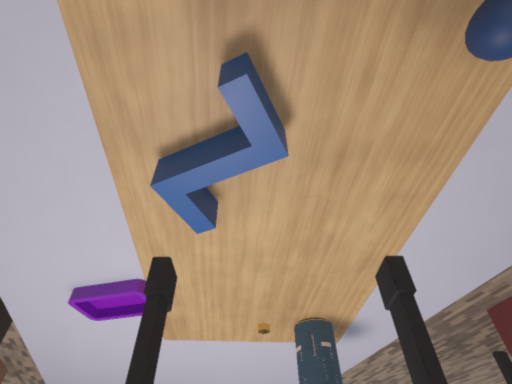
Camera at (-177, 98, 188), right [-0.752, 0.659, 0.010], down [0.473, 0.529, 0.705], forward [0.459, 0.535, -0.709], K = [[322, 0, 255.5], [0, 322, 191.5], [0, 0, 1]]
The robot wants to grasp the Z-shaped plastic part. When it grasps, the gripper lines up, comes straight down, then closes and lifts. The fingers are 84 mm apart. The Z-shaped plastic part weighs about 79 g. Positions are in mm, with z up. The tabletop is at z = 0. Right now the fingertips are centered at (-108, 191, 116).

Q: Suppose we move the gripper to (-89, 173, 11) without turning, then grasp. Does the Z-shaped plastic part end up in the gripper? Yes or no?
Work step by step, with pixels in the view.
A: Open fingertips: (159, 123) and (291, 123)
Their height above the table: 11 mm
Way in: clear.
The fingers overlap it by 17 mm from their tips.
Width at the pads: 27 mm
Once gripped, the pads press on it head-on.
Weight: about 79 g
Center of mass: (218, 158), 40 mm horizontally from the middle of where it's gripped
The pads can hold that.
Answer: Yes
